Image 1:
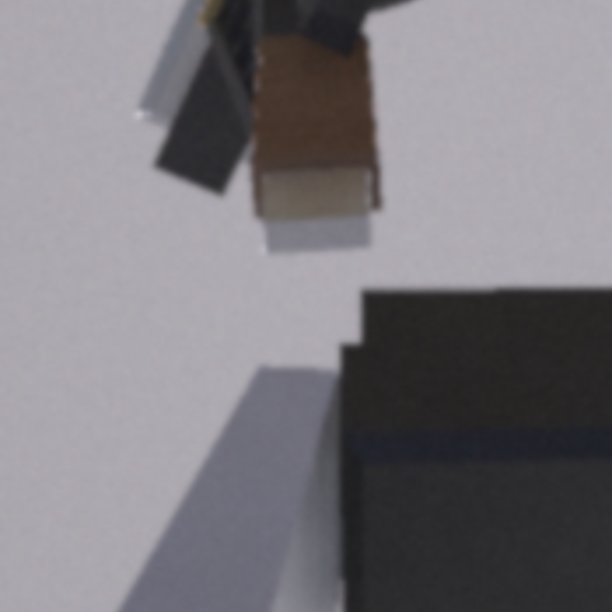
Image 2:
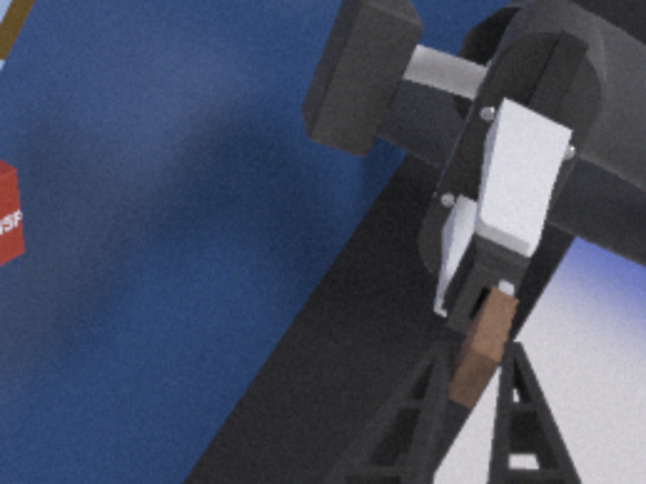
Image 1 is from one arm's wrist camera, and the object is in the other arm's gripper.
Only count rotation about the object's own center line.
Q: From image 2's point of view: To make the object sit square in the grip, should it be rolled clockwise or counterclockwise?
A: Counterclockwise

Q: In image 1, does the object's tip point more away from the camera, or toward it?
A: Toward
